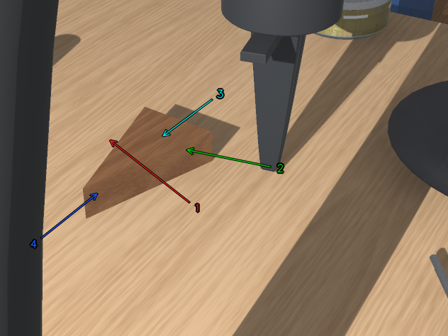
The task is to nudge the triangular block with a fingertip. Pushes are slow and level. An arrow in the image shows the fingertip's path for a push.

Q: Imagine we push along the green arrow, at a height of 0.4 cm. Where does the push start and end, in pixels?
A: From (270, 166) to (187, 149)

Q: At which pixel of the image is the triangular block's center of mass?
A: (149, 155)

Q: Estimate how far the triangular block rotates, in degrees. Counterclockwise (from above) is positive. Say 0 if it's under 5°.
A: 18
